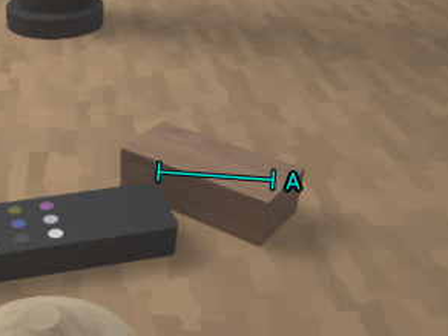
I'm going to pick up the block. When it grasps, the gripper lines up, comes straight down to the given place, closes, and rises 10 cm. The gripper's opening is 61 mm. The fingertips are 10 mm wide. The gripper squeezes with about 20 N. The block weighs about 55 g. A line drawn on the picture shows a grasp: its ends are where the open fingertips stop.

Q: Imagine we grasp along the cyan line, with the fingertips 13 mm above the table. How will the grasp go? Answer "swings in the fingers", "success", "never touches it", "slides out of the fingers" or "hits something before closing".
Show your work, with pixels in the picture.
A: Open fingertips: (158, 171) and (272, 179)
Way in: a finger hits the block at (158, 154).
Answer: hits something before closing
